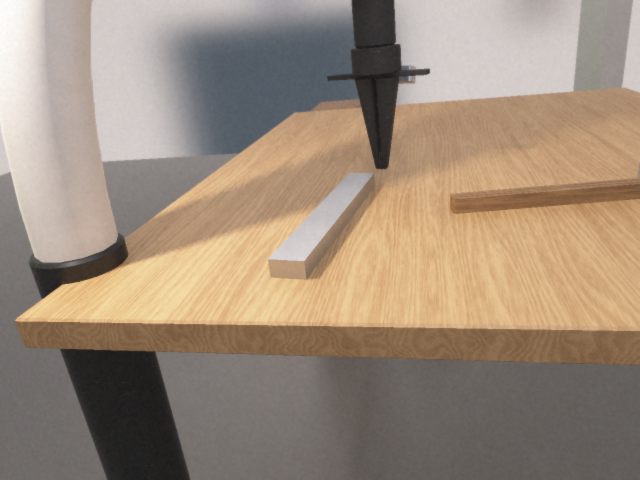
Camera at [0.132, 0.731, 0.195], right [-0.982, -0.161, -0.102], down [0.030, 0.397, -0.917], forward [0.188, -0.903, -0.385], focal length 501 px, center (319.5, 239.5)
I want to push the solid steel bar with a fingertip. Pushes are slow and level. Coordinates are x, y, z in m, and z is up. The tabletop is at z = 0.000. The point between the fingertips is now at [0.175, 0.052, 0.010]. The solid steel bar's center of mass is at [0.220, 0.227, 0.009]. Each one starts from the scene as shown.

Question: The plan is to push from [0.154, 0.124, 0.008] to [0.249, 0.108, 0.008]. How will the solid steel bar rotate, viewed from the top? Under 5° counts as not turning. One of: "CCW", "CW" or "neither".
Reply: CCW

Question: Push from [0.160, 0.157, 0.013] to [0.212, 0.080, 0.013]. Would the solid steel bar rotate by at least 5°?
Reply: Yes.

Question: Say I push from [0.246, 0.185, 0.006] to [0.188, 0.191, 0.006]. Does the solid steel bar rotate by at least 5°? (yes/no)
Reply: yes

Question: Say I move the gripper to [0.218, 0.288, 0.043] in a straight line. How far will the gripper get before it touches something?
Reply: About 0.045 m

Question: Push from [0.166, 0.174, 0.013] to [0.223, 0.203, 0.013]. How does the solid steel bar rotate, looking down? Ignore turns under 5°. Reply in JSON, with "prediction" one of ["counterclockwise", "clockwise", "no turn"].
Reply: {"prediction": "counterclockwise"}

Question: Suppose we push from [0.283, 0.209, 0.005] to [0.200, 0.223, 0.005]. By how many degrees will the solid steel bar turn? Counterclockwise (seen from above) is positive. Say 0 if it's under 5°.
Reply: -19

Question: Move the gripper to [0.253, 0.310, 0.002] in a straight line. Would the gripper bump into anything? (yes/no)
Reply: yes

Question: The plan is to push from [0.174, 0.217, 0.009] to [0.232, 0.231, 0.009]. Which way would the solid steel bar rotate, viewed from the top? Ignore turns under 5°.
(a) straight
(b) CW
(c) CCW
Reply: a

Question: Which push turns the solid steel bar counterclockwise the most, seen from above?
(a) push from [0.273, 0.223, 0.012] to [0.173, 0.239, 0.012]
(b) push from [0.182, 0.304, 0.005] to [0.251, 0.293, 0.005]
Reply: (a)

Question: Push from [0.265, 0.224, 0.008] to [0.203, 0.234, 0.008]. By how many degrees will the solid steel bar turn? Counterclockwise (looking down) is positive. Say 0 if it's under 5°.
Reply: 14

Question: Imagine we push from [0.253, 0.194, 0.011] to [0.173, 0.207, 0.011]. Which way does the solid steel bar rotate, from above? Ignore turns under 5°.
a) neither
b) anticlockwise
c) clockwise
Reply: c

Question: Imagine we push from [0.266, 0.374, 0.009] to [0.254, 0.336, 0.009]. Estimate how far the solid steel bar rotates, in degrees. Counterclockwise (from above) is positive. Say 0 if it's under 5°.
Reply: 0
